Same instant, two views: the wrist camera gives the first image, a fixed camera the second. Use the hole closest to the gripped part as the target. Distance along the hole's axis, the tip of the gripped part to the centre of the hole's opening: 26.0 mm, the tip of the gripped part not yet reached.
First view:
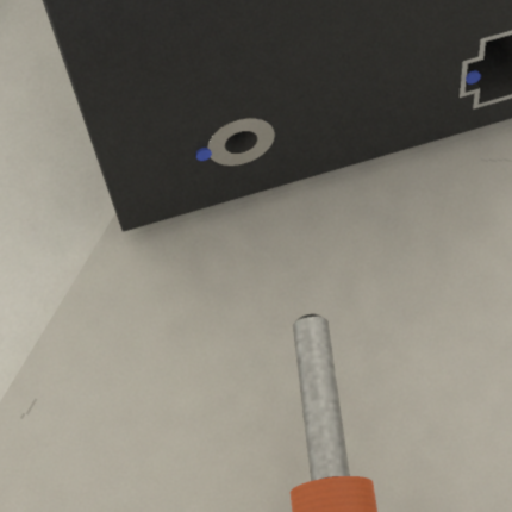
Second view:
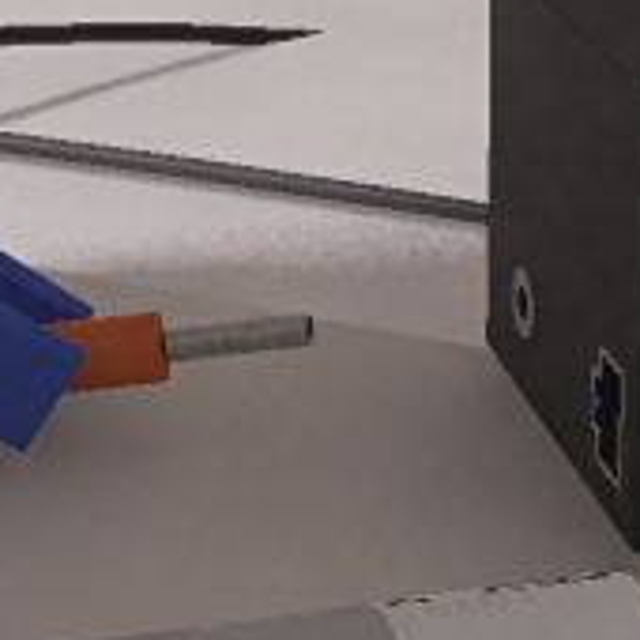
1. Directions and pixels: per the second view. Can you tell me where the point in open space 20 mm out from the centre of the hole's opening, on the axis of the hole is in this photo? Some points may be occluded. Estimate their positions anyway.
(361, 316)
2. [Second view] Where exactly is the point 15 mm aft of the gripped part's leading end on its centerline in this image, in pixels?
(188, 343)
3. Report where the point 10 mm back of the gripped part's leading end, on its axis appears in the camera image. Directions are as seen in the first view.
(321, 408)
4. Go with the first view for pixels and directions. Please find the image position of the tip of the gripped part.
(309, 318)
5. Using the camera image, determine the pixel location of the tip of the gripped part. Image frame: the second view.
(313, 328)
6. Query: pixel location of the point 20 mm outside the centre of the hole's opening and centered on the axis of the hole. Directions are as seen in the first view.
(287, 272)
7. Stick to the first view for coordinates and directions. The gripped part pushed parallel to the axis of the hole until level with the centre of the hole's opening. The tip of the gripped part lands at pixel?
(246, 144)
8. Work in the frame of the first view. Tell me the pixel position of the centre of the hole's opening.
(241, 142)
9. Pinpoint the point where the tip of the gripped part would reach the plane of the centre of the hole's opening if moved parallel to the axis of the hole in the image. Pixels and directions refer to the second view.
(524, 311)
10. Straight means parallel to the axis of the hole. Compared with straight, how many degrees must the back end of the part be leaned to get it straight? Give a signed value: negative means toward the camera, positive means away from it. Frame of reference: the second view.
-13°
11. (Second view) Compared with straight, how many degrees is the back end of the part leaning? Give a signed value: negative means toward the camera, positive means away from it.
+13°
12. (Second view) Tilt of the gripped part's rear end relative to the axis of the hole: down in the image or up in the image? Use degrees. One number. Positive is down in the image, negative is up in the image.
+2
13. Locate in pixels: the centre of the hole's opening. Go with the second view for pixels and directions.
(522, 303)
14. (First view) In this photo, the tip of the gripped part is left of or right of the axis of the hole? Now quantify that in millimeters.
1 mm right
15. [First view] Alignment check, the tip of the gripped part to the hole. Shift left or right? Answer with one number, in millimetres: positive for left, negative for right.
+1
